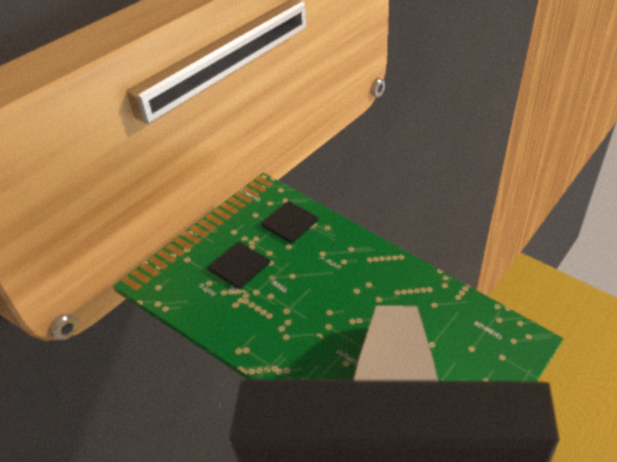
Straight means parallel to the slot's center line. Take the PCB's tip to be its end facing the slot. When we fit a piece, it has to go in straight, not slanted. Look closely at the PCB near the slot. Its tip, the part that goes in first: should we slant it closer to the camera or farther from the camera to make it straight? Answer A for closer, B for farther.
B

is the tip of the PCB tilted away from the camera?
no

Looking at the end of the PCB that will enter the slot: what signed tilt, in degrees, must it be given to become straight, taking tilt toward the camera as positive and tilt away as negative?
-2.4°

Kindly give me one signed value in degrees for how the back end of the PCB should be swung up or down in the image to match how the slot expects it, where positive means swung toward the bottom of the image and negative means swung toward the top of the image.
-2.4°

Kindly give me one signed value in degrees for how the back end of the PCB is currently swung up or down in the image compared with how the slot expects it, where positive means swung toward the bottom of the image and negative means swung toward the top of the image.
+2.4°

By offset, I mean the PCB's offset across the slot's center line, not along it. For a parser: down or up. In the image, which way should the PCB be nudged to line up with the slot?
up

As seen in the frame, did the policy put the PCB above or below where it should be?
Below

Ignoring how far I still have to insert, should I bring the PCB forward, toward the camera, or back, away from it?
I should bring it forward.
